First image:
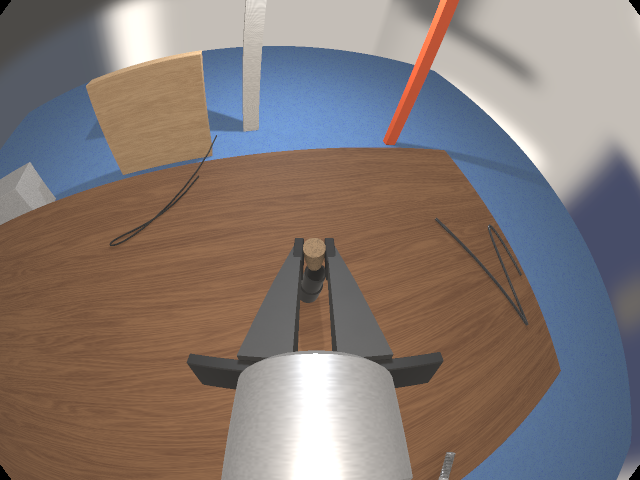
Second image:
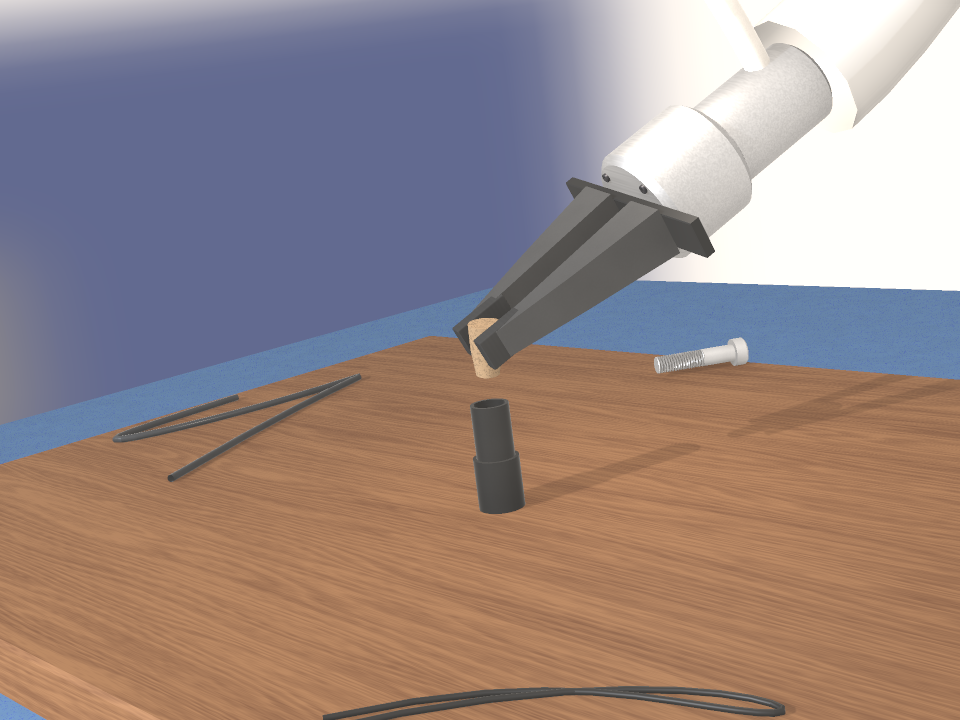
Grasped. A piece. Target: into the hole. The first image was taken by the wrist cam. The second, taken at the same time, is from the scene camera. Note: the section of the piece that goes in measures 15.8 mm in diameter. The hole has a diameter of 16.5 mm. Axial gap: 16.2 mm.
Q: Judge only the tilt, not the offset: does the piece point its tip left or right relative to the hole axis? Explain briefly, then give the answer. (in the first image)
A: Tip at x=314, y=264
20 mm back along its center line: x=314, y=252
If it were straight, that would be at x=318, y=252
The difference has a component of 4.0 px left
At about 1.32 px/mm, that's 4.0 / 1.32 = 3.0 mm
Its rear end leans asin(3.0 / 20) = 9° that way, so its tip points right
Answer: right

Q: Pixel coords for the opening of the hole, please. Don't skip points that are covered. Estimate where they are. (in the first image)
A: x=315, y=272

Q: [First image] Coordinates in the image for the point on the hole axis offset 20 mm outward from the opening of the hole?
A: x=319, y=262

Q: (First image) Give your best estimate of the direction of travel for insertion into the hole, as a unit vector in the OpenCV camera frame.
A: [-0.17, 0.52, 0.84]

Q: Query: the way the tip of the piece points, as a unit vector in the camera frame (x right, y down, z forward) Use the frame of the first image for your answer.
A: [-0.02, 0.54, 0.84]

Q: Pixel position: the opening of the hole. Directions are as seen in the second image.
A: x=489, y=403

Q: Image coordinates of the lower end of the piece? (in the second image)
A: x=488, y=373

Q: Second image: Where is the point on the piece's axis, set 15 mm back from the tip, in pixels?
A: x=486, y=346

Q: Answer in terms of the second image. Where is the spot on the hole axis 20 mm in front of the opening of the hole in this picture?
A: x=484, y=365

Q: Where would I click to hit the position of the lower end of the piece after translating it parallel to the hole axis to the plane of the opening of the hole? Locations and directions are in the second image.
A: x=492, y=404

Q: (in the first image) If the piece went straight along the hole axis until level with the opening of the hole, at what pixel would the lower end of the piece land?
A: x=311, y=271
